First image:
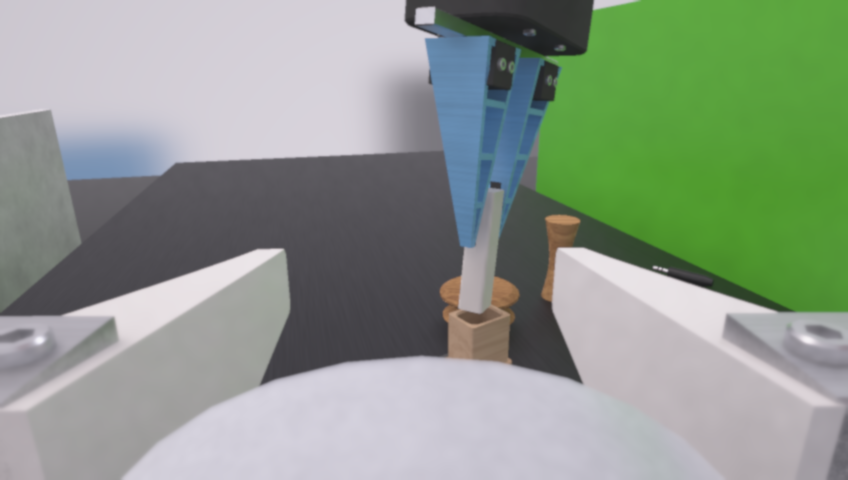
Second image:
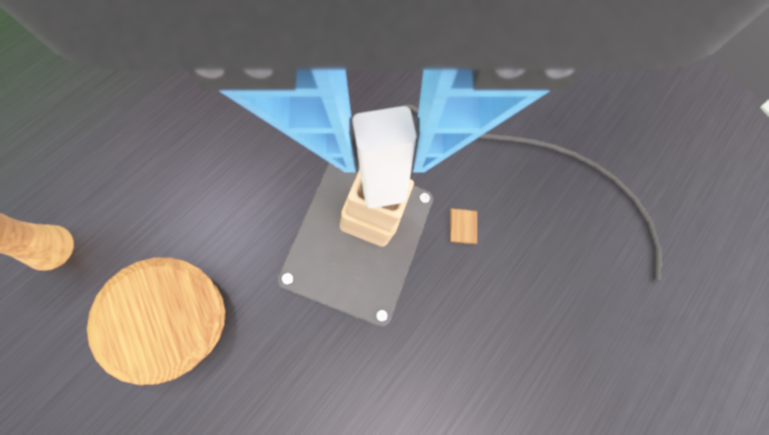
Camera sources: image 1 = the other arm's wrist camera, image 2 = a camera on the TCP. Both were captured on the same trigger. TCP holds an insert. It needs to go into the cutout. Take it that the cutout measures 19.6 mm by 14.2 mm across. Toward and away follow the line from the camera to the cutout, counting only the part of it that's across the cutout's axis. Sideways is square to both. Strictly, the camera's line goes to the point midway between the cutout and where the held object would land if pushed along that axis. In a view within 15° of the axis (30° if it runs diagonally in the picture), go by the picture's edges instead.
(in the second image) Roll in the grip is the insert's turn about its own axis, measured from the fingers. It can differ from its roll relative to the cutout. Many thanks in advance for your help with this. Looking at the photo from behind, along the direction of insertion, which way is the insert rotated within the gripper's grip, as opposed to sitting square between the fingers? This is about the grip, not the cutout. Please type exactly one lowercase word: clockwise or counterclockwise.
counterclockwise
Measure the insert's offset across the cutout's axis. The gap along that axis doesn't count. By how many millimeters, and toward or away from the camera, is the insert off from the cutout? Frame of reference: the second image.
2 mm toward the camera.
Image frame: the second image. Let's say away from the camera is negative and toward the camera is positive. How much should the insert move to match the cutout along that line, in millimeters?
-2 mm
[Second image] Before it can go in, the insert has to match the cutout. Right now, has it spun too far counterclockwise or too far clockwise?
counterclockwise
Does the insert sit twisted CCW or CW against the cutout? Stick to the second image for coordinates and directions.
It sits twisted 31° CCW.
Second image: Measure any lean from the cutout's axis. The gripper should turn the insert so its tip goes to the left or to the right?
So the tip goes to the left.
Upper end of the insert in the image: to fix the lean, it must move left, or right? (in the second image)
right
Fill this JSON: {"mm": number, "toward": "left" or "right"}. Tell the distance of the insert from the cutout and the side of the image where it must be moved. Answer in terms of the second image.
{"mm": 1, "toward": "left"}
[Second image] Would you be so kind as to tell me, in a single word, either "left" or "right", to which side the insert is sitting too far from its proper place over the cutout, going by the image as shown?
right
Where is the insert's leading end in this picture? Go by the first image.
[474, 306]
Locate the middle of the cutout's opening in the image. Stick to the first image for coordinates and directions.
[479, 314]
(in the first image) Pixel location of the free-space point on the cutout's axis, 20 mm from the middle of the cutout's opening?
[480, 276]
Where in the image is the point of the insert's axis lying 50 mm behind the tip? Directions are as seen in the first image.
[485, 206]
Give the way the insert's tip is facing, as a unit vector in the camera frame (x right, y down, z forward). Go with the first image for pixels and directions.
[-0.08, 0.97, 0.21]
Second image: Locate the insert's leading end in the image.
[384, 192]
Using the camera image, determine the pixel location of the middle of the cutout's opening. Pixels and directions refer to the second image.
[381, 189]
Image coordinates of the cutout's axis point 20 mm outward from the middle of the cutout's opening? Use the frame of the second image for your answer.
[388, 173]
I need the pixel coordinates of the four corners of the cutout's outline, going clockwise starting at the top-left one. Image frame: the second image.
[366, 168], [407, 184], [396, 212], [355, 195]
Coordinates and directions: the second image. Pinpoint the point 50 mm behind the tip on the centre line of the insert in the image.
[384, 140]
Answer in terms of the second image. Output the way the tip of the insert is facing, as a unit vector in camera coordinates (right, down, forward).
[0.00, 0.27, 0.96]
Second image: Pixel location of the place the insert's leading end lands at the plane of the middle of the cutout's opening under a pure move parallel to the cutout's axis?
[383, 194]
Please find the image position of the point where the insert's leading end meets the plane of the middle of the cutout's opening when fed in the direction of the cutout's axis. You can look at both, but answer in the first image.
[474, 313]
